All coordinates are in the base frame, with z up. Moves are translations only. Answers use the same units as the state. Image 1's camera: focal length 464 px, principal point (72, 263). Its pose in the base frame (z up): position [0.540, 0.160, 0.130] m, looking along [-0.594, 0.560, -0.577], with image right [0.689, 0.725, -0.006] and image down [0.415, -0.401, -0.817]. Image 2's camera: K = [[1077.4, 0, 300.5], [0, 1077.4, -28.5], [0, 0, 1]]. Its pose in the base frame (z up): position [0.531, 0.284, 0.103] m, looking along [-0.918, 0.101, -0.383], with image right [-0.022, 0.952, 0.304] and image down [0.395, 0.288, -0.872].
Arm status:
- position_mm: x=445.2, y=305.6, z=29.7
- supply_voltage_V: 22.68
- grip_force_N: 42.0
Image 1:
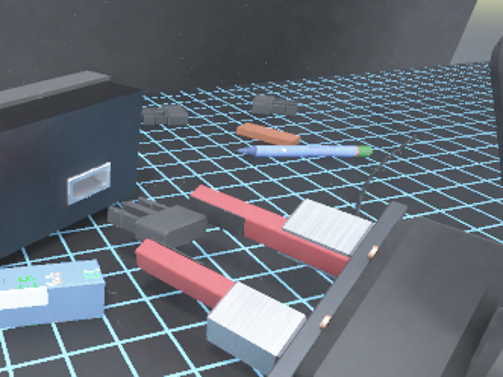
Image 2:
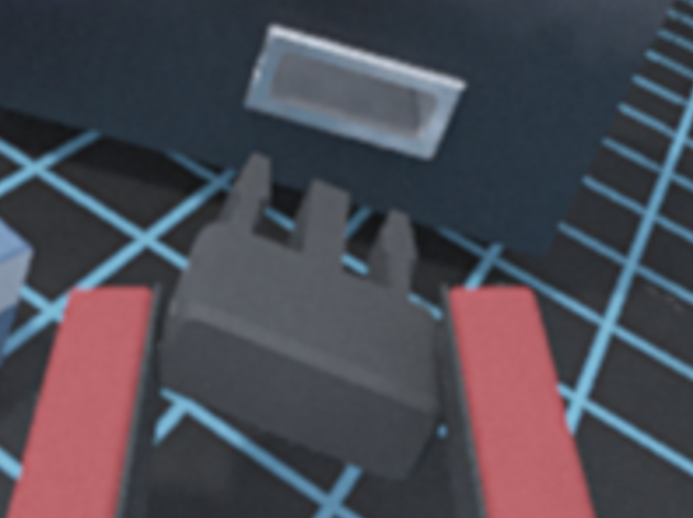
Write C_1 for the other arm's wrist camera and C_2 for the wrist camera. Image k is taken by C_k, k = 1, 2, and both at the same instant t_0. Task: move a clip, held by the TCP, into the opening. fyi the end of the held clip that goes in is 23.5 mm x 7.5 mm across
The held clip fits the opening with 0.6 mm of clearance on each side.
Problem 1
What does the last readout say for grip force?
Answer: 42.0 N

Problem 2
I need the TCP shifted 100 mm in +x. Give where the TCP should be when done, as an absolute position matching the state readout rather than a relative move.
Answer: x=545.2, y=305.6, z=29.7

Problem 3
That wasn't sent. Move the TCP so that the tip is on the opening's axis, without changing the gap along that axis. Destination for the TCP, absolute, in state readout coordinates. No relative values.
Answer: x=445.2, y=309.9, z=32.1
